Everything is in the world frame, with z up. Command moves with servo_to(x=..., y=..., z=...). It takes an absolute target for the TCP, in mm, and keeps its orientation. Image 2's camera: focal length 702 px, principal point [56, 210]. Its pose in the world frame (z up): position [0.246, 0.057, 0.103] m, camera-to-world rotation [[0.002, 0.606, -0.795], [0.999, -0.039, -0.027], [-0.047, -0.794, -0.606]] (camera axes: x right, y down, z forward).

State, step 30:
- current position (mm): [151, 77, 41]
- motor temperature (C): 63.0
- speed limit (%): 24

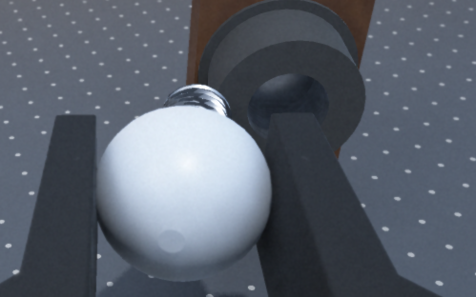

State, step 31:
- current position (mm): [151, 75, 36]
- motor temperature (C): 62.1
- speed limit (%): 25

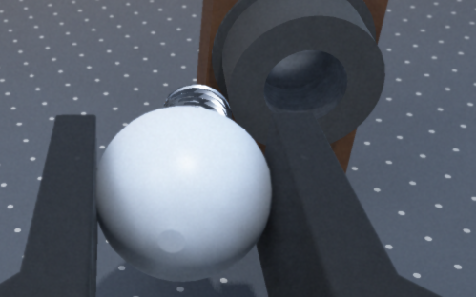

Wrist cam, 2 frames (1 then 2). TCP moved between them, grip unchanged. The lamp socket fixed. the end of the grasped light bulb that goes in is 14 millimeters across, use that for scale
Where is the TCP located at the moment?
[151, 75, 36]
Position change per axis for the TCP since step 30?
[0, -2, -5]
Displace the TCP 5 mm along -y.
servo_to(x=151, y=70, z=36)
